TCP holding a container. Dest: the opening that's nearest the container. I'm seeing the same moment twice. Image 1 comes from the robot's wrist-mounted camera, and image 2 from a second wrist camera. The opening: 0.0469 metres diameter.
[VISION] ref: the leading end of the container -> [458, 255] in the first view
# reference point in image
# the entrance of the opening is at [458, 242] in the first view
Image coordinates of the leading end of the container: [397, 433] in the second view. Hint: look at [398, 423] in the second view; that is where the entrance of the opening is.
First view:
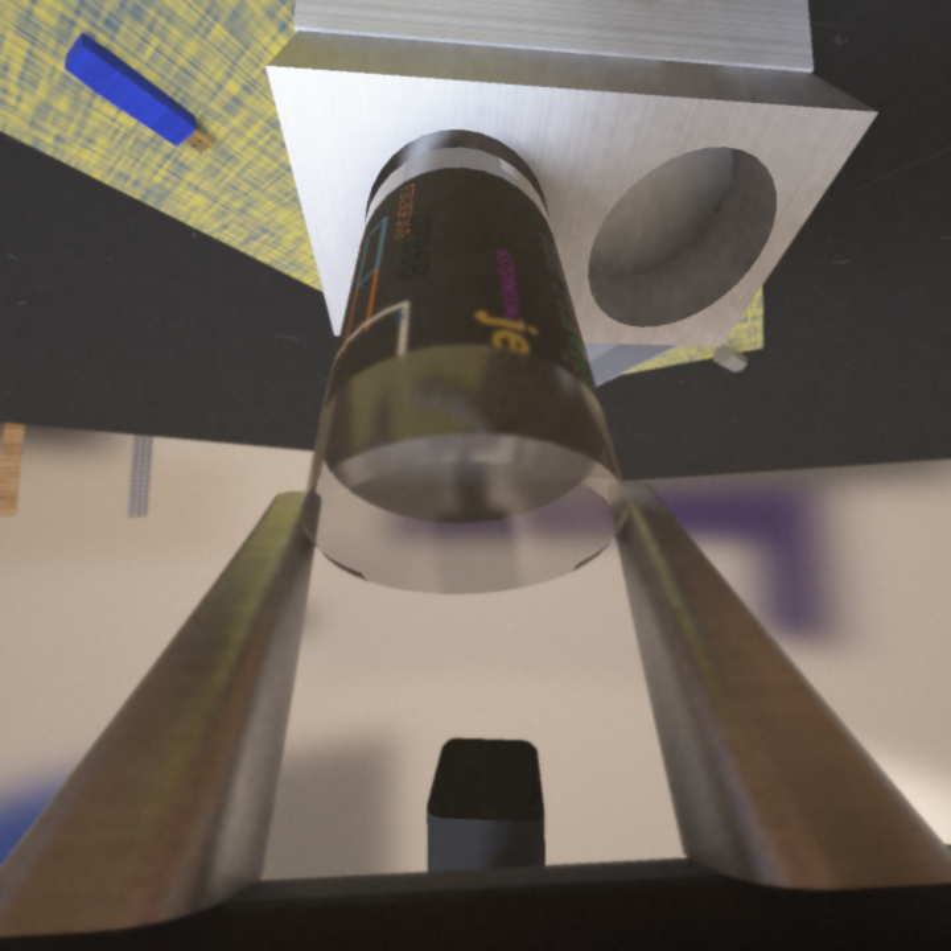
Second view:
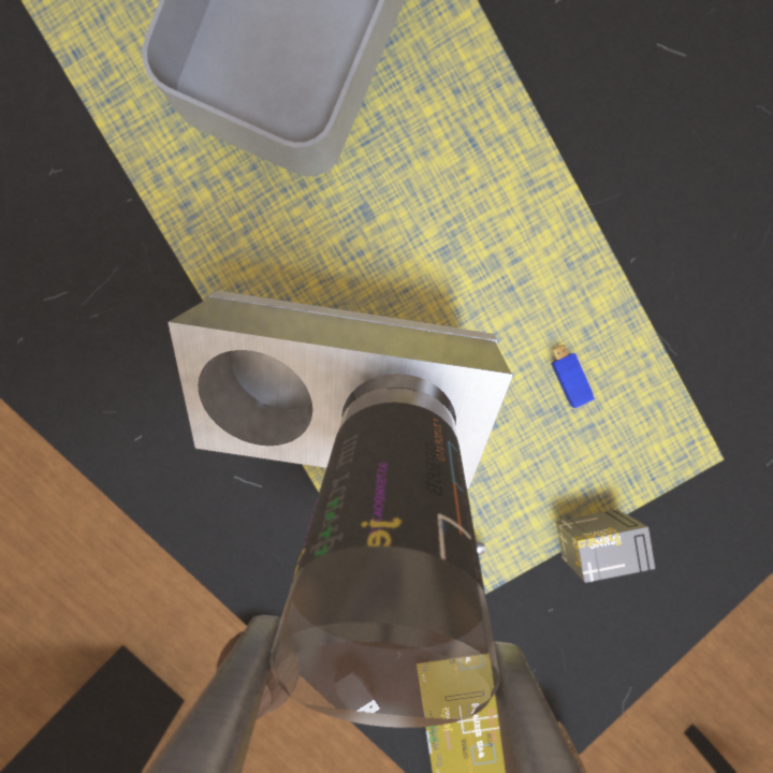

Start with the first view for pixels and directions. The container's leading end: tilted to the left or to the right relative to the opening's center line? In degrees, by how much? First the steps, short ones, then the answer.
Leading end at [458, 255]
50 mm back along its center line: [462, 400]
If it were straight, that would be at [462, 400]
The difference has a component of 0.0 px to the left
At about 5.48 px/mm, that's 0.0 / 5.48 = 0.0 mm
Its back end leans asin(0.0 / 50) = 0° that way
Answer: 0°
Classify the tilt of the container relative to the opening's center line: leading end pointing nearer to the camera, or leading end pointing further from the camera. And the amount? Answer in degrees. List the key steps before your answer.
Leading end at [458, 255]
50 mm back along its center line: [462, 400]
If it were straight, that would be at [462, 400]
The difference has a component of 0.2 px further from the camera
At about 3.9 px/mm, that's 0.2 / 3.9 = 0.1 mm
Its back end leans asin(0.1 / 50) = 0° that way
Answer: 0°
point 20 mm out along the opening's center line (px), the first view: [459, 286]
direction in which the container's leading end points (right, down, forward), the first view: [-0.04, -0.83, 0.56]
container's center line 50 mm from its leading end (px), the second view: [390, 552]
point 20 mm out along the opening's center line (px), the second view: [396, 457]
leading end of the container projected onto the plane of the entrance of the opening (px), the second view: [398, 423]
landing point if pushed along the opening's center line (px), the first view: [458, 242]
